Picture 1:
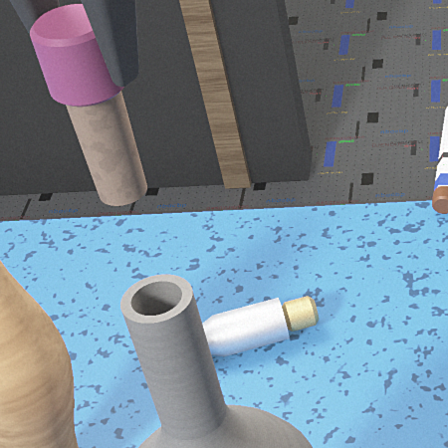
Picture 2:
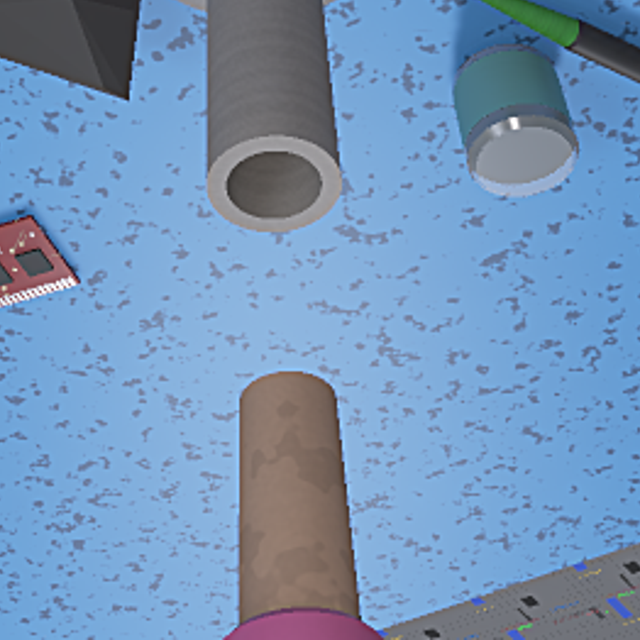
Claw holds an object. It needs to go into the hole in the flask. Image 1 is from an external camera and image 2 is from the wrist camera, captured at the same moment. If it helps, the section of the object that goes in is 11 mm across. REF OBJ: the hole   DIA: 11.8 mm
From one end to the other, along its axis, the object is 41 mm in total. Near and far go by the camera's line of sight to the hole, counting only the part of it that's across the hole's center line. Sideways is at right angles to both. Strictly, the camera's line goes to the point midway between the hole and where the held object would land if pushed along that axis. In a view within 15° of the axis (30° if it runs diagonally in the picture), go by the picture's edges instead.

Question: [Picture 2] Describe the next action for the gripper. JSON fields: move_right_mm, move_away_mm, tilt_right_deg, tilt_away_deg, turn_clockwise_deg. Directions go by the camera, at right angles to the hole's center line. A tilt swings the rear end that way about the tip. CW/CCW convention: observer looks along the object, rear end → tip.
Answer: {"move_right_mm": -0.3, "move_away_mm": 0.0, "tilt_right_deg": 0, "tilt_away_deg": 0, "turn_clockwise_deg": 0}

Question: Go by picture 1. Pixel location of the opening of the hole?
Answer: (156,298)

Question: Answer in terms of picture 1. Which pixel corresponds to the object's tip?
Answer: (123,191)

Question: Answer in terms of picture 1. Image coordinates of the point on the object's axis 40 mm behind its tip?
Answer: (71,26)

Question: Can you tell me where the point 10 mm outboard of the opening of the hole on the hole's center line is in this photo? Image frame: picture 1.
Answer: (146,266)

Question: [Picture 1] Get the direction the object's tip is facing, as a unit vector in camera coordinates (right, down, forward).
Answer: [0.05, 0.75, 0.66]

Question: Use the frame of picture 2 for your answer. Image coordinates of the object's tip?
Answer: (287,401)

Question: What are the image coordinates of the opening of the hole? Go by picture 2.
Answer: (274,185)

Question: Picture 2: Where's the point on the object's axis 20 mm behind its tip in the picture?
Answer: (297,580)

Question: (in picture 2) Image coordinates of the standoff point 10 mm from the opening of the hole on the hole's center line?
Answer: (277,246)

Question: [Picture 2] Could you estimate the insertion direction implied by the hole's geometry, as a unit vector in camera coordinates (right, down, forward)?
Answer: [-0.02, -0.63, 0.77]

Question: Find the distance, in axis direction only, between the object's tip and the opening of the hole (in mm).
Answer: 32 mm

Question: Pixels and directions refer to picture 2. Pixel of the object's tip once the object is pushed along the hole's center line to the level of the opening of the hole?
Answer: (276,185)

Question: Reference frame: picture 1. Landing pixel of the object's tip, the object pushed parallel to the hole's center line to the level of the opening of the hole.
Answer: (157,298)
